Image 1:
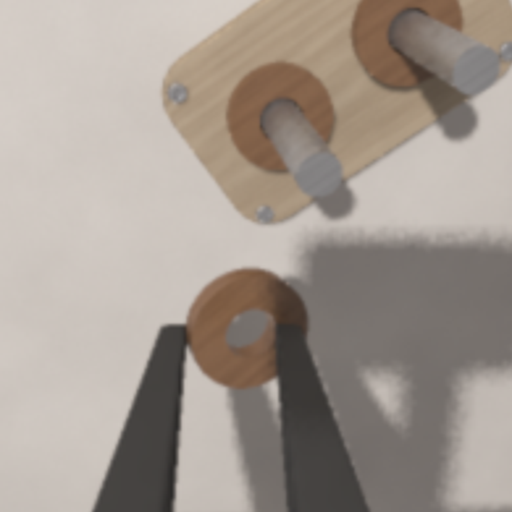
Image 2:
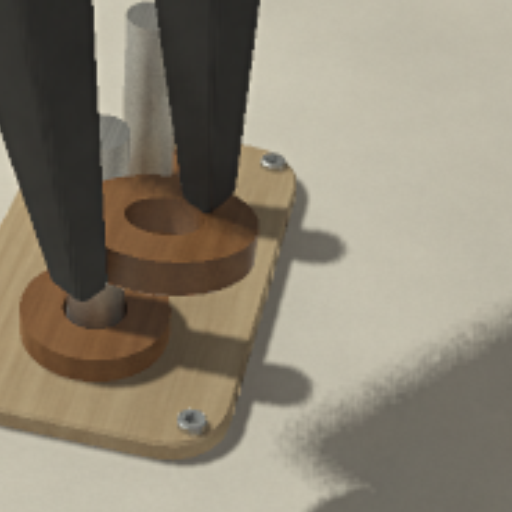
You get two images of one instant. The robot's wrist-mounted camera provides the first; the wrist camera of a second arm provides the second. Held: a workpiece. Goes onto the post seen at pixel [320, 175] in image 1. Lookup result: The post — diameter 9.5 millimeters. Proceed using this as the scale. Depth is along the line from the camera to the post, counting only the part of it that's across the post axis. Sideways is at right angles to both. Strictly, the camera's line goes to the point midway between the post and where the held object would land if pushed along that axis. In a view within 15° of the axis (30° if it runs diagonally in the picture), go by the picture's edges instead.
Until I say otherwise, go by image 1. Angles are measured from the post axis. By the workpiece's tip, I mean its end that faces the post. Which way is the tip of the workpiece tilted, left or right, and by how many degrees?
Left, 11 degrees
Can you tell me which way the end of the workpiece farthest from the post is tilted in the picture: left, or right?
Right
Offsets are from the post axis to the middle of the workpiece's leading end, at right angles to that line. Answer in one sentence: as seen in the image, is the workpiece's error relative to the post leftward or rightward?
Its error is leftward.
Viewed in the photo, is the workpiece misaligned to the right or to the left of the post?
Left
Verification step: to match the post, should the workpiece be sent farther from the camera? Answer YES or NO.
NO
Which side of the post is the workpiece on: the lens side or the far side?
the far side
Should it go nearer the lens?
Yes
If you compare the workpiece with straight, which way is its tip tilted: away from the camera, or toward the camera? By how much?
Away from the camera, 2 degrees
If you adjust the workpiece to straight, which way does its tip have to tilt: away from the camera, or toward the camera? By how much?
Toward the camera, 2 degrees
